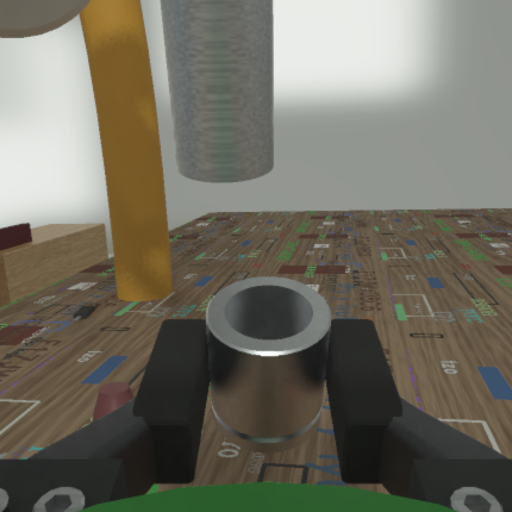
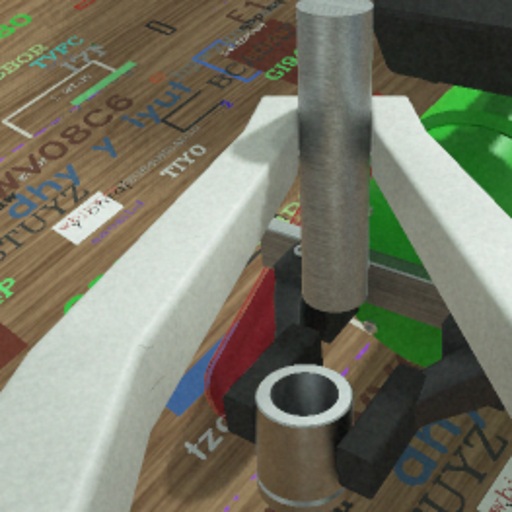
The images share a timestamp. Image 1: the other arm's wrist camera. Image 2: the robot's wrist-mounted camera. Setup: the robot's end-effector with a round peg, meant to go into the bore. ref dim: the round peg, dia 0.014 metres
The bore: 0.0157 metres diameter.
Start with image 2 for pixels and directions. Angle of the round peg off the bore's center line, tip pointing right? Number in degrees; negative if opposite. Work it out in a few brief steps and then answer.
Tip at (335, 292)
50 mm back along its center line: (334, 70)
If it were straight, that would be at (339, 64)
The difference has a component of 4.5 px left
At about 5.29 px/mm, that's 4.5 / 5.29 = 0.9 mm
Its back end leans asin(0.9 / 50) = 1° that way, so its tip points right
Answer: +1

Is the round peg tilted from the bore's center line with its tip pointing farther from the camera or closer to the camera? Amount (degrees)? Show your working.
If it were straight, the round peg would be seen about 59° from end-on
It's seen about 55° from end-on
Its back end leans 59 - 55 = 4° closer to the camera, so its tip points farther from the camera
Answer: Farther, 4 deg

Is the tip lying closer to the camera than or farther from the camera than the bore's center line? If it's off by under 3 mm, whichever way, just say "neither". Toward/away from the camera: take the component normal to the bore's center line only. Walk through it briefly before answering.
Image 2: tip at (335, 292), bore at (304, 393)
Image 1: tip at (225, 165), bore at (268, 310)
Let g be the gap along the axis, d the offset away from image 2's camera, and s the offset to the right in image 2
s ≈ 6.5 mm
In image 2 it looks 20.5 mm out along the axis: 0.79 g + 0.61 d - 0.01 s = 20.5
In image 1 it looks 20.8 mm out along the axis: 0.79 g - 0.52 d - 0.34 s = 20.8
Solving: g = 27.7 mm, d = -2.2 mm
Answer: neither

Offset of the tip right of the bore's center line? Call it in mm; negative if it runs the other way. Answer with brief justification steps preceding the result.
Tip at (335, 292), bore at (304, 393)
Gap along the axis ≈ 27.7 mm
Pushed straight in, it lands at (333, 400)
Its miss has a component of 28.7 px right
Scale that way ≈ 4.44 px/mm
Offset = 28.7 / 4.44 = 6.5 mm
Answer: +6.5

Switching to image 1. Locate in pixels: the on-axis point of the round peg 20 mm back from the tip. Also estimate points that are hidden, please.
(217, 10)

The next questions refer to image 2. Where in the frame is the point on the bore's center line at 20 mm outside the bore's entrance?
(304, 317)

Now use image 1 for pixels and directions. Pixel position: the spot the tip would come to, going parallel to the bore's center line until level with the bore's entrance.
(230, 315)
